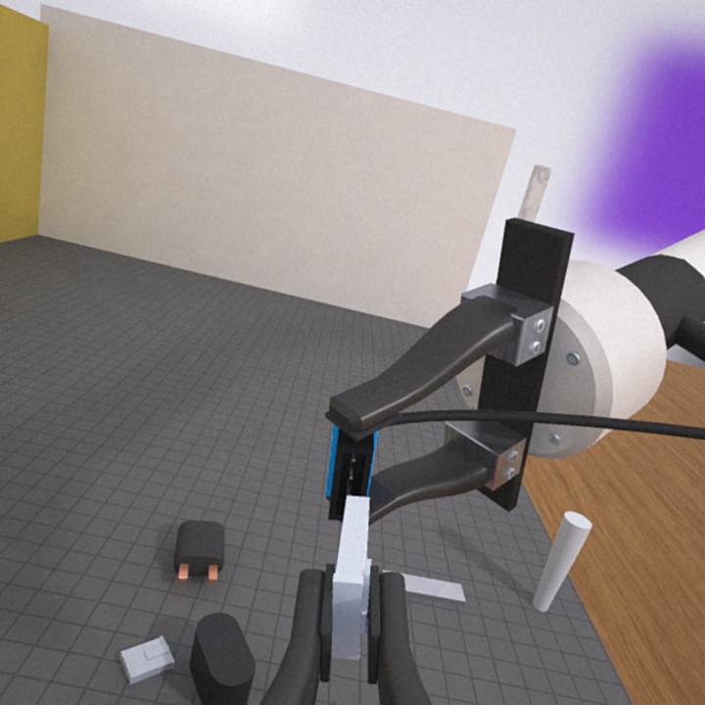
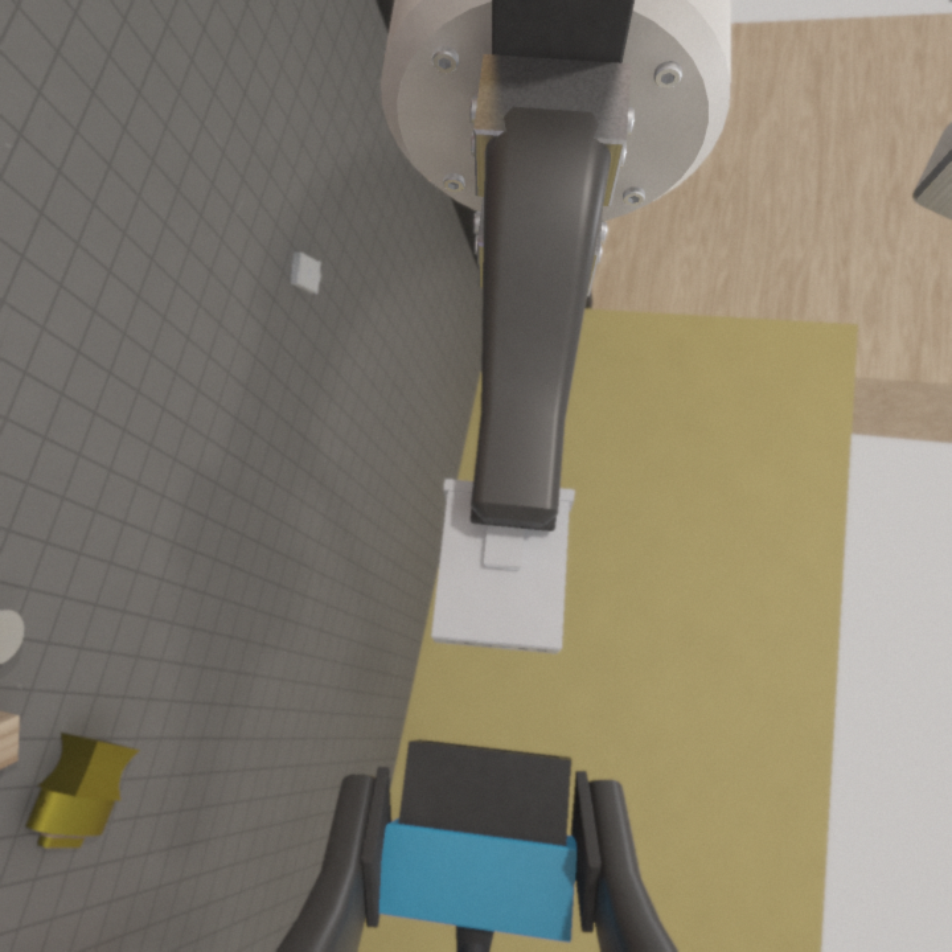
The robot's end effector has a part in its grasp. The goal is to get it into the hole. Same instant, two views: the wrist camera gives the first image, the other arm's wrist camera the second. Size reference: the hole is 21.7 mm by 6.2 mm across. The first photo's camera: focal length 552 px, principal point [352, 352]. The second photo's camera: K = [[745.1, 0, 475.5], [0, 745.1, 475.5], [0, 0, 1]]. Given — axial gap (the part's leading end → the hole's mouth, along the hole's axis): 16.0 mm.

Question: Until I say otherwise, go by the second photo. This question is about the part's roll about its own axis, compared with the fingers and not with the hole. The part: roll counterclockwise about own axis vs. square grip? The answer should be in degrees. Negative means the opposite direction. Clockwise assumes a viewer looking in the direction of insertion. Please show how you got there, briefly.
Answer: Across its leading end, its midline runs from [432, 640] to [559, 652]
Square in the fingers, that would run from [432, 640] to [559, 652]
So it's rolled about 0°
Final answer: 0

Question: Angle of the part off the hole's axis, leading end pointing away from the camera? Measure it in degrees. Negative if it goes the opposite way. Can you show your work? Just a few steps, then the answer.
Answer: Leading end at [496, 646]
10 mm back along its center line: [501, 586]
If it were straight, that would be at [501, 585]
The difference has a component of 0.6 px away from the camera
At about 0.92 px/mm, that's 0.6 / 0.92 = 0.7 mm
Its tail end leans asin(0.7 / 10) = 4° that way, so its leading end points towards the camera
Final answer: -4

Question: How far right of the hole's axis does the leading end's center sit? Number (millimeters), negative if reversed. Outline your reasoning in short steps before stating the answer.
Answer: Leading end at [496, 646], hole at [491, 749]
Gap along the axis ≈ 16.0 mm
Pushed straight in, it lands at [486, 749]
Its miss has a component of 5.5 px left
Scale that way ≈ 6.28 px/mm
Offset = 5.5 / 6.28 = 0.9 mm
Final answer: -0.9

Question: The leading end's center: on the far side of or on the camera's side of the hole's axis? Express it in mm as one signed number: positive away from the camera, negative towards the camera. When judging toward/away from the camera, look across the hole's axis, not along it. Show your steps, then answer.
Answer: The second photo: leading end at [496, 646], hole at [491, 749]
The first photo: leading end at [357, 529], hole at [350, 485]
Let g be the gap along the axis, d the offset away from the second photo's camera, and s the offset to the right in the second photo
s ≈ -0.9 mm
In the second photo it looks 15.9 mm out along the axis: 1.0 g + 0.05 d = 15.9
In the first photo it looks 2.2 mm across the axis (right is positive): -1.0 d - 0.01 s = 2.2
Solving: g = 16.0 mm, d = -2.2 mm
Final answer: -2.2

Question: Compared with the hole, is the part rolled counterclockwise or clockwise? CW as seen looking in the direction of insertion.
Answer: counterclockwise

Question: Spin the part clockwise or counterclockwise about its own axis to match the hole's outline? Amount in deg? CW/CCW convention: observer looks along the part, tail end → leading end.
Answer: clockwise, 5°

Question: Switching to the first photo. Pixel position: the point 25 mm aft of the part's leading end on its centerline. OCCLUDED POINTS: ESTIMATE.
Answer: [347, 612]

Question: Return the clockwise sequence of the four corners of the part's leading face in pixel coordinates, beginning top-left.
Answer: [347, 494], [369, 496], [366, 561], [345, 559]

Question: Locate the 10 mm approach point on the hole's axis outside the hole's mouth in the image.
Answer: [349, 509]

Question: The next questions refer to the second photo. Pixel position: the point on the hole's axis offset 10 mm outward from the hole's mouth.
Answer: [497, 685]

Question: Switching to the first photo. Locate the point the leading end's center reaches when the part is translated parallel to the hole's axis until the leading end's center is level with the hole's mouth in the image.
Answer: [358, 488]
